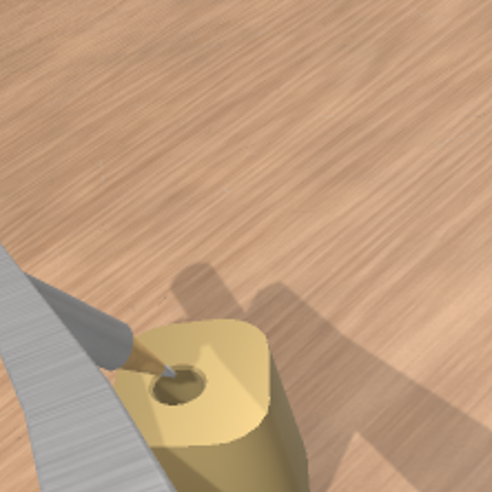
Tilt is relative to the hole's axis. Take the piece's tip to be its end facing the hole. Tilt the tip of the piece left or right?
Left
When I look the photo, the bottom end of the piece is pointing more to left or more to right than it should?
right
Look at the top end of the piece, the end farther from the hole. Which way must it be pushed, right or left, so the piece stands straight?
Right
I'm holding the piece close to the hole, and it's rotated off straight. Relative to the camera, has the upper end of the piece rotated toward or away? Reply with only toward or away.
toward
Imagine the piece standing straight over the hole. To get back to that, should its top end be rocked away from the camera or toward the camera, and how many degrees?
Away from the camera, 15 degrees.
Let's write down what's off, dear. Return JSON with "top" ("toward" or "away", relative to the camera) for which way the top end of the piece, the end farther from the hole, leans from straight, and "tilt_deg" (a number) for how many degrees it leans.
{"top": "toward", "tilt_deg": 15}
